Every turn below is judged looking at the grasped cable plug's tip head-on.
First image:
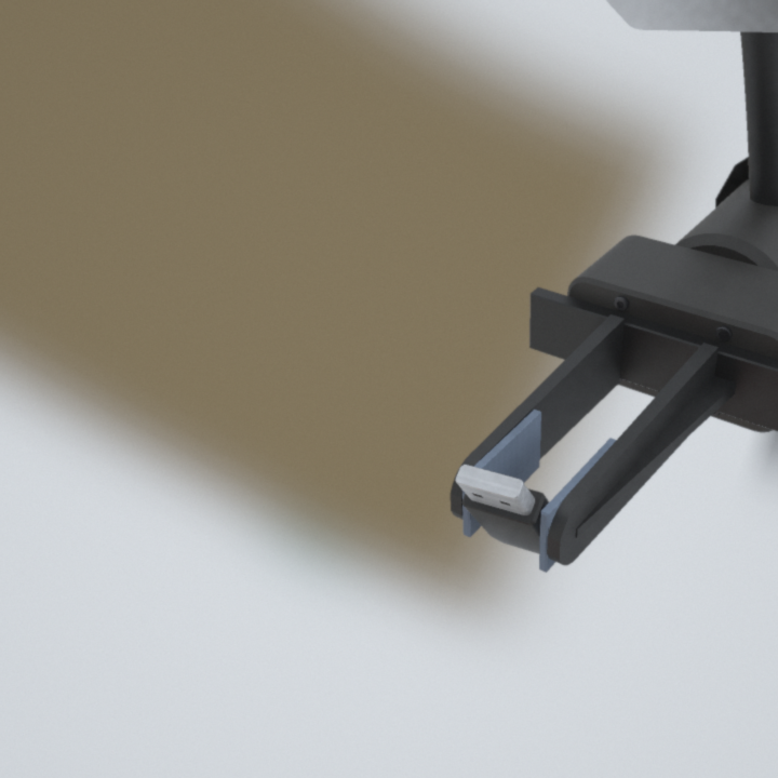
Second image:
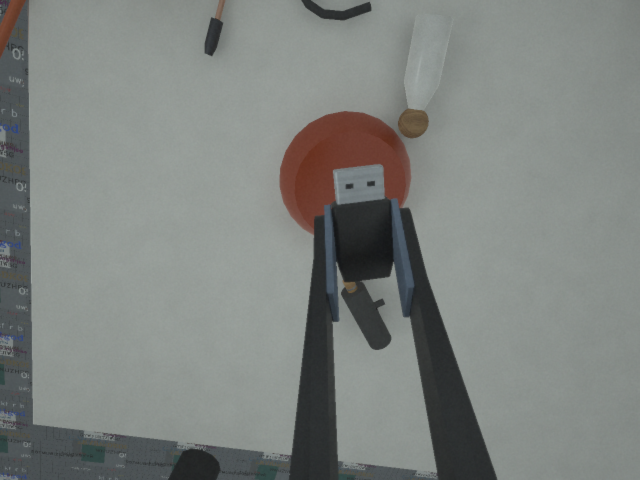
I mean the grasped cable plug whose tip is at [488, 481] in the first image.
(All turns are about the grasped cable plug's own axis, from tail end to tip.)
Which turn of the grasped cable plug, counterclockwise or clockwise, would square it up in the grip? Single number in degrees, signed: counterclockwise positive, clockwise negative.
-7.1
